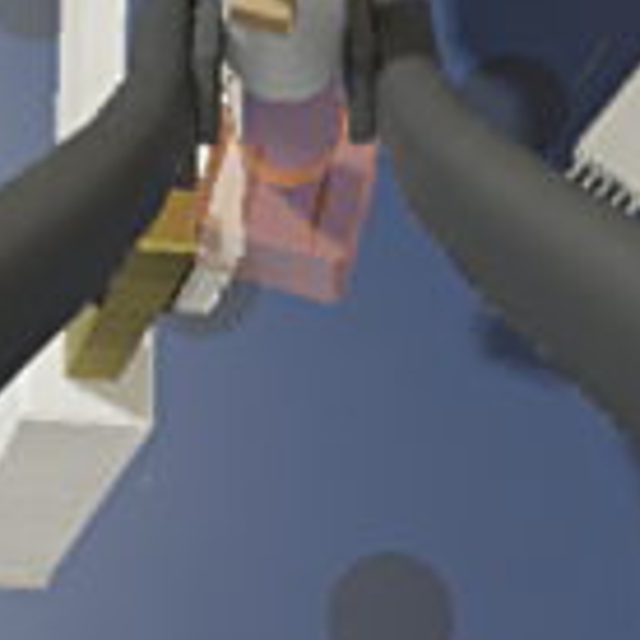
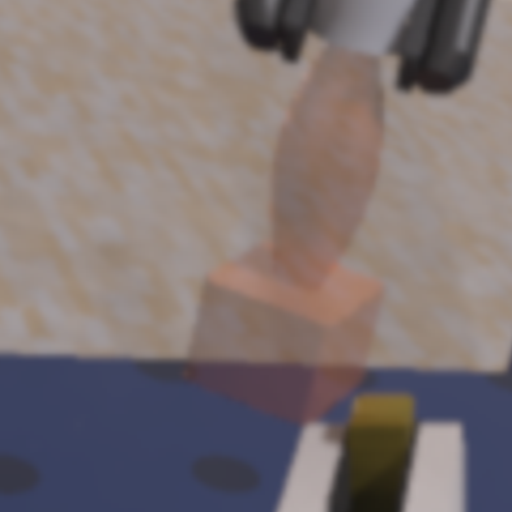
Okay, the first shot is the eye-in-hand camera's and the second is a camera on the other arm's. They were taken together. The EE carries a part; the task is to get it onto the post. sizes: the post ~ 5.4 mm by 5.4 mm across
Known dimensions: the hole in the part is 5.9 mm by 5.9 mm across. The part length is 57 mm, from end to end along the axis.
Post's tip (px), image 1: [167, 217]
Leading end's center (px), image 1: [285, 214]
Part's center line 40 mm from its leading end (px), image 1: [283, 7]
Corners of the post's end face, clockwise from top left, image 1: [143, 191], [192, 195], [191, 243], [142, 239]
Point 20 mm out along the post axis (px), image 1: [220, 123]
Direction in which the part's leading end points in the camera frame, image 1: [0.02, 0.52, 0.85]
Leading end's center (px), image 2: [274, 380]
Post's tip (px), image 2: [380, 404]
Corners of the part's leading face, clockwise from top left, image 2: [178, 380], [244, 334], [364, 380], [307, 431]
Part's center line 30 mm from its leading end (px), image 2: [346, 77]
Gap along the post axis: 2.4 mm
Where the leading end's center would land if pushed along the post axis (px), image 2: [275, 404]
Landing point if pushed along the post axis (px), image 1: [278, 225]
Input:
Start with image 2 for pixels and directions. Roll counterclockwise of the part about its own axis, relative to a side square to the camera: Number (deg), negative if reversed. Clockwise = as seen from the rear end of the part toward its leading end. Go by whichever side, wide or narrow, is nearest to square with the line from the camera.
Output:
-20
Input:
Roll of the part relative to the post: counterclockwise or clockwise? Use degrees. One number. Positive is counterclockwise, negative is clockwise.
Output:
-16
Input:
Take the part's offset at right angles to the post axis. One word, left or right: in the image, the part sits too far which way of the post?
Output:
left
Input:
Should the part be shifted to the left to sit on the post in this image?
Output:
No
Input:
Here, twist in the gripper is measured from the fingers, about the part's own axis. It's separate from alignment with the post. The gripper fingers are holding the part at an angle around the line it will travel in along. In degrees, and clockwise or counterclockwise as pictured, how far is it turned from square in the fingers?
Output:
16 degrees, clockwise
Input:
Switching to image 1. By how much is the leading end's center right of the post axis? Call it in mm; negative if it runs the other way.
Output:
+9.7
